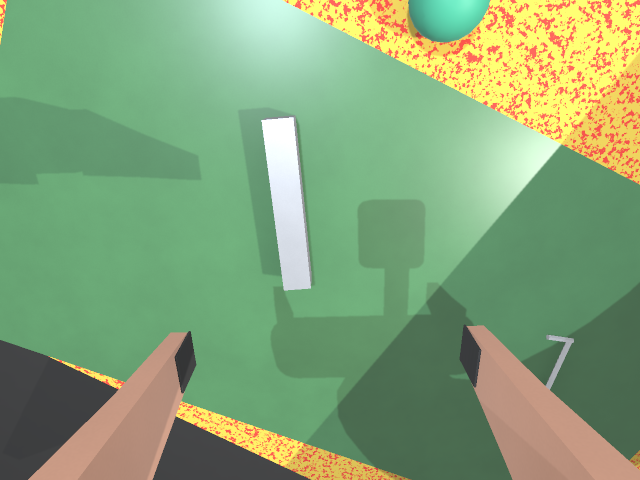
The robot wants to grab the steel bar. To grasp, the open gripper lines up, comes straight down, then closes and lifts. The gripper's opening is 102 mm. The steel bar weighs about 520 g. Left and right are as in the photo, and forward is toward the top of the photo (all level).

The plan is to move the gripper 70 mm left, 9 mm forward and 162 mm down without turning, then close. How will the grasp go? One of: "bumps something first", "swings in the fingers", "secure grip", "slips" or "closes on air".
bumps something first
